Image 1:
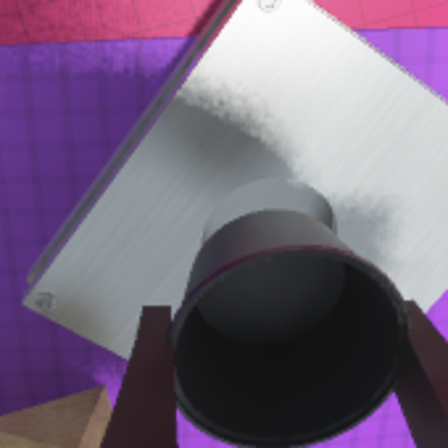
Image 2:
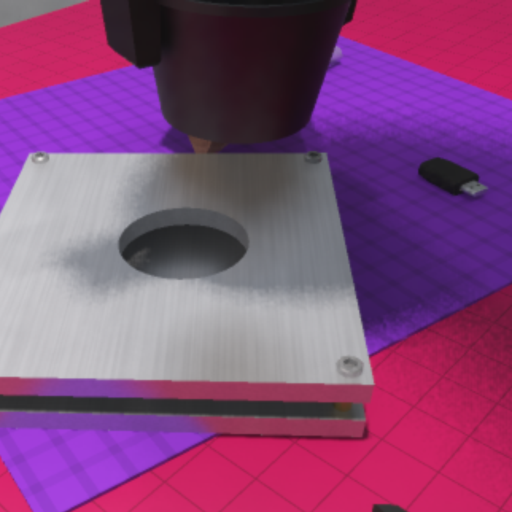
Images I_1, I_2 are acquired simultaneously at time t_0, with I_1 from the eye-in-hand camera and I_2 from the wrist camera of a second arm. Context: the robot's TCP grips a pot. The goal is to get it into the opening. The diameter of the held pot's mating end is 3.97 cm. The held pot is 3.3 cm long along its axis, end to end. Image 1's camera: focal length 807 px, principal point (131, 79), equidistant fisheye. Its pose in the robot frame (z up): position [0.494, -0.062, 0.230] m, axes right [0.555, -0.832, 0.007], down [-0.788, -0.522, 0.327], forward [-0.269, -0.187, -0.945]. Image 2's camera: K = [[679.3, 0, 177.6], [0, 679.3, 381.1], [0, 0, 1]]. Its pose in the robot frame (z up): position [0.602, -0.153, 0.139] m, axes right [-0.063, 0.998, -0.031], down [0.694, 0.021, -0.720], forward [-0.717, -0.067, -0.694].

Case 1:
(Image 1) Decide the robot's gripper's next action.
Tilt the pot's tail end 2° away from the camera, pivoting on its leading end. Move the pot 0.0035 m right and 0.0170 m away from the camera. Then guide it straight in.
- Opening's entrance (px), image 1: (270, 239)
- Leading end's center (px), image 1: (269, 280)
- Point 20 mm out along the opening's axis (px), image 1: (281, 274)
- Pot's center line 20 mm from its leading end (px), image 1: (281, 326)
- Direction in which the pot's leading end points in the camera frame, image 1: [0.01, -0.29, 0.96]
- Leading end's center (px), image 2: (236, 109)
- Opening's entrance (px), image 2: (183, 241)
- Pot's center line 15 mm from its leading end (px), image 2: (239, 49)
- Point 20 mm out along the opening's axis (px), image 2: (181, 183)
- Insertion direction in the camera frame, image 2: [0.03, 0.72, 0.69]
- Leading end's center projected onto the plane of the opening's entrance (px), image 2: (232, 254)
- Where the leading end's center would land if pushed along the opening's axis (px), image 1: (245, 196)
